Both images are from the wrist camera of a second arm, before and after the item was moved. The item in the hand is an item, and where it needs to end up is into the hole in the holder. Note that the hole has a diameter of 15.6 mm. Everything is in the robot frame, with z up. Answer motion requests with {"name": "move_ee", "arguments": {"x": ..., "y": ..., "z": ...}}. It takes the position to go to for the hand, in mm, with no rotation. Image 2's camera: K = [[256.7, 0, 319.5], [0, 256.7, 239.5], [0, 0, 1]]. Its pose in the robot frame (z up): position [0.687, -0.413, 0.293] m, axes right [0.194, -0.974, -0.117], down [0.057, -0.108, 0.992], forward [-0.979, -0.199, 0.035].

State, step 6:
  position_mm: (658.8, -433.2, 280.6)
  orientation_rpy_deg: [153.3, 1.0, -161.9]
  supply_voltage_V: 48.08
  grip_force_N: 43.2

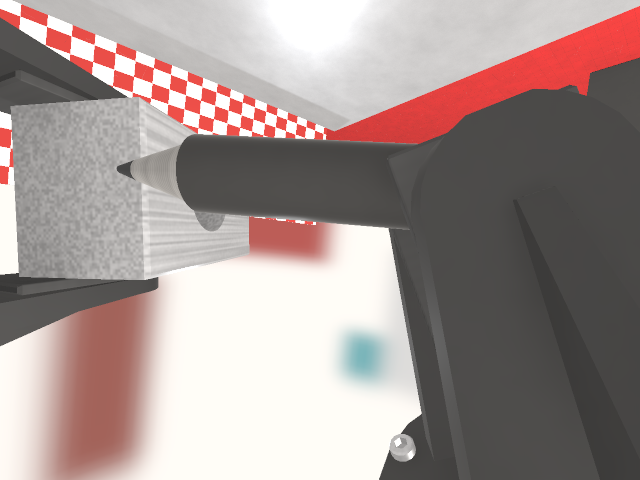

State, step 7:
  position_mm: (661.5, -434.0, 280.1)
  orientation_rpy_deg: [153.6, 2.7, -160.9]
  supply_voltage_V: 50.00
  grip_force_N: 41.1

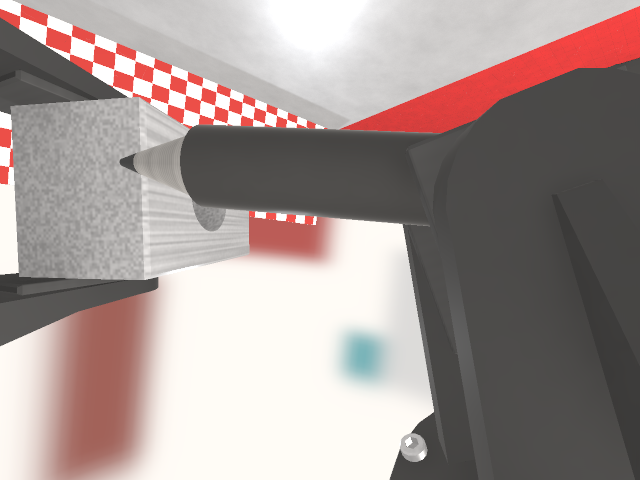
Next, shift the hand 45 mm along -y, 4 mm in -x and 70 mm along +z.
{"name": "move_ee", "arguments": {"x": 657.5, "y": -479.0, "z": 350.1}}

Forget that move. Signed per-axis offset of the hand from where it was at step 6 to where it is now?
(2.7, -0.8, -0.5)

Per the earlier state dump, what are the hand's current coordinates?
(661.5, -434.0, 280.1)
